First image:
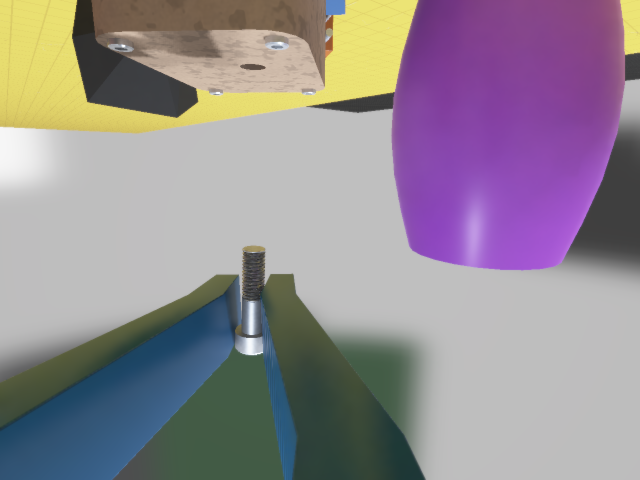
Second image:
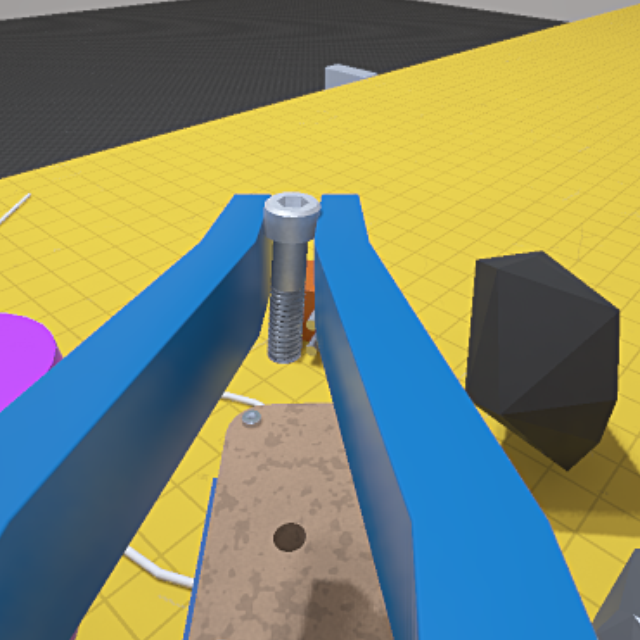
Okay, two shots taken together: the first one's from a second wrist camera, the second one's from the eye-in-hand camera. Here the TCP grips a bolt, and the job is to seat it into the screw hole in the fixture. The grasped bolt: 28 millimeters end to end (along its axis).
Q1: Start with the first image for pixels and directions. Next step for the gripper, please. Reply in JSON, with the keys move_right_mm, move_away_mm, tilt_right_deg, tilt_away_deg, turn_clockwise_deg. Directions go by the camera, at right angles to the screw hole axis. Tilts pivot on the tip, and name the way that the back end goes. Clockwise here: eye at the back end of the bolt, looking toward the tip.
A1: {"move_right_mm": 0.9, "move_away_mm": 6.5, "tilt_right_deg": 2, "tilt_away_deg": -2, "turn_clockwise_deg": 0}
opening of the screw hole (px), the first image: (252, 67)
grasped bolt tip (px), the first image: (254, 248)
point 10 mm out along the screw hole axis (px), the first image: (253, 109)
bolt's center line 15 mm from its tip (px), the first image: (253, 303)
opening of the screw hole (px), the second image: (289, 537)
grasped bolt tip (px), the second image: (284, 354)
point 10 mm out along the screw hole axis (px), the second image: (289, 493)
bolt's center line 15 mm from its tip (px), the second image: (288, 273)
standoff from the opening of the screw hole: 44.3 mm
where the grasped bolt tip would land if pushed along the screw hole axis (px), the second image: (283, 568)
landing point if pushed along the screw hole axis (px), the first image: (248, 60)
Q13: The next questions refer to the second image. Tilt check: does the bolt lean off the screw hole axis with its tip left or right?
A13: left
